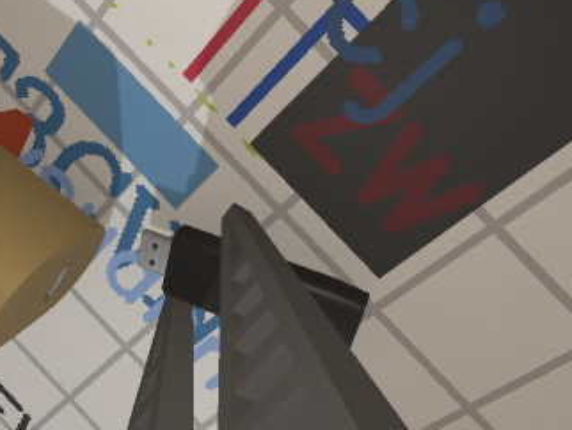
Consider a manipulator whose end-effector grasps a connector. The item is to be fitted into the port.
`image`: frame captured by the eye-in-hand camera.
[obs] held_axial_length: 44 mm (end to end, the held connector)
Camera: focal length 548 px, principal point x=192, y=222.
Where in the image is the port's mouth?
x=56, y=282

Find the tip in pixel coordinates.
x=141, y=246

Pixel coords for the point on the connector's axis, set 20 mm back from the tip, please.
x=233, y=281

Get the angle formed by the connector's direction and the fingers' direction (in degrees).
68

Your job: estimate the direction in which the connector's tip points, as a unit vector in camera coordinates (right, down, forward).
[-0.91, -0.32, 0.27]

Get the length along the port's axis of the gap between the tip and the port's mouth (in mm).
8.3

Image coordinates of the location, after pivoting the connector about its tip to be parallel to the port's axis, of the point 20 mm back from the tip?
x=220, y=308

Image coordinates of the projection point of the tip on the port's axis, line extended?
x=89, y=309

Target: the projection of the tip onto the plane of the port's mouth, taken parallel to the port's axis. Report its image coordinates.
x=109, y=222

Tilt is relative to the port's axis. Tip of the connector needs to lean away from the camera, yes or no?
No

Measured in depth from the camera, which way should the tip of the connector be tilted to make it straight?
Toward the camera

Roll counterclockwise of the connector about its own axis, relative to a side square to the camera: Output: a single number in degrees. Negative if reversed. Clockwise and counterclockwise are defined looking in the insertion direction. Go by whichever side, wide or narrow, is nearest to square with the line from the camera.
28

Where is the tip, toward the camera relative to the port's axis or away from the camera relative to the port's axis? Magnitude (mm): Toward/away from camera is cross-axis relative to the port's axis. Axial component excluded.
1.8 mm away

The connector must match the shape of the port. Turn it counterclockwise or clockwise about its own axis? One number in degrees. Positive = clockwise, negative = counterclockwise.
-1

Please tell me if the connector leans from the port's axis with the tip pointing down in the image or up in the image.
down

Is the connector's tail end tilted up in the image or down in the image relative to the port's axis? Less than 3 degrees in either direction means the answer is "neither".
up

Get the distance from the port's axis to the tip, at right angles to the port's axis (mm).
15.9
